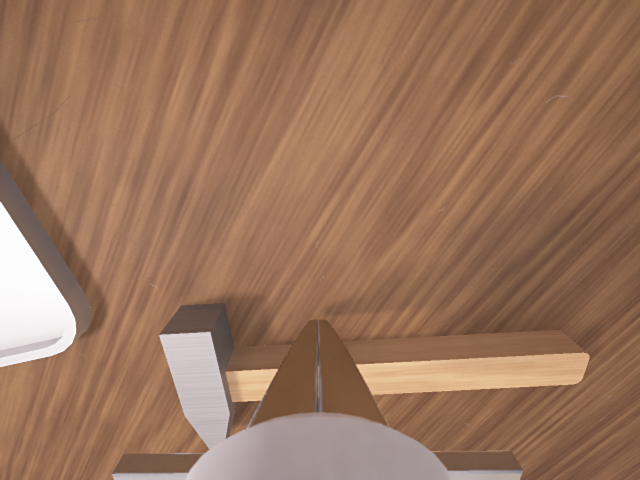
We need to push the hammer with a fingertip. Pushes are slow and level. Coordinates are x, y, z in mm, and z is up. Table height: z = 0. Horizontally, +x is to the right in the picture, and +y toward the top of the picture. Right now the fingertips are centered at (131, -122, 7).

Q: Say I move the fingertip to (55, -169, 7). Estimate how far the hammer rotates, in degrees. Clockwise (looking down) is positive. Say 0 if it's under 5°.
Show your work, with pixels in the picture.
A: The push goes from (318, 323) to (183, 393).
In the picture, it goes mostly left.
The center of mass is at (232, 373). Projected to the push's height, it's at (234, 367).
The push's line passes through the center of mass.
Pushing left, through the center of mass, slides it with almost no turn.
Answer: 0

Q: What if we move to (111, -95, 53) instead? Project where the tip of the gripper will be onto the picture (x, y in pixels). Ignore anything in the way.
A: (256, 341)

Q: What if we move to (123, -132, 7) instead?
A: (302, 339)
